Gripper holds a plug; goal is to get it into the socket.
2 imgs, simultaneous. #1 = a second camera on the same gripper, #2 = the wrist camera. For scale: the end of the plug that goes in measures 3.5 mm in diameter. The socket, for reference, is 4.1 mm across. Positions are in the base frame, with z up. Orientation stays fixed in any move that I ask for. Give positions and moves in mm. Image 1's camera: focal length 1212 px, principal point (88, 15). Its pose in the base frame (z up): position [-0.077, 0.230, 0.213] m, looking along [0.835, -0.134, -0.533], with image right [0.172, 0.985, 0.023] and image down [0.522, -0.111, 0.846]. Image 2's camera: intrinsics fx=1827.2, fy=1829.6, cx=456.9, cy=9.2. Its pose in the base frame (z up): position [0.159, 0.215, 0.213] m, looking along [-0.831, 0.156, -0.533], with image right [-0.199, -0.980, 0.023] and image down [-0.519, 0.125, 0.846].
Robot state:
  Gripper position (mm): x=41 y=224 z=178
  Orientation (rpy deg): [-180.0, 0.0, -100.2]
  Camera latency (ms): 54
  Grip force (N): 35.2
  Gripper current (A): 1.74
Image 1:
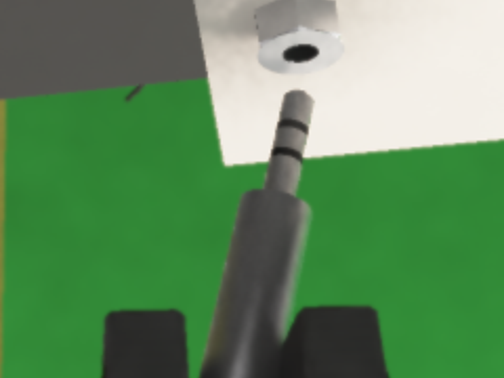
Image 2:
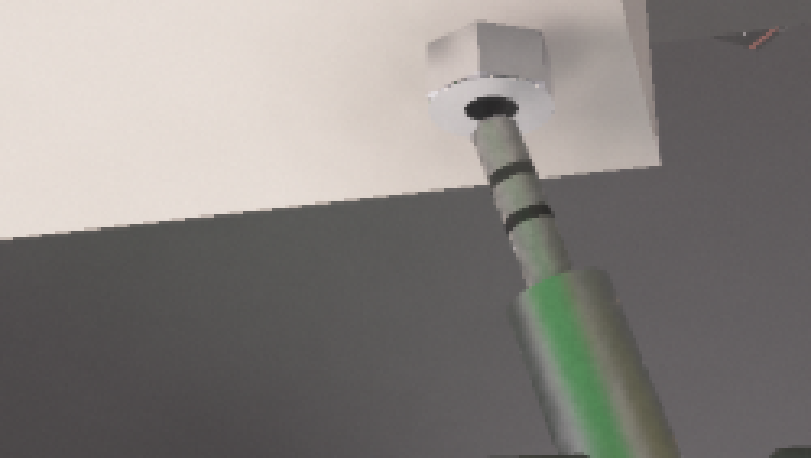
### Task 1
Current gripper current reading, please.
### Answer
1.74 A
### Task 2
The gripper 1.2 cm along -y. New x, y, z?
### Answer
x=41 y=212 z=178
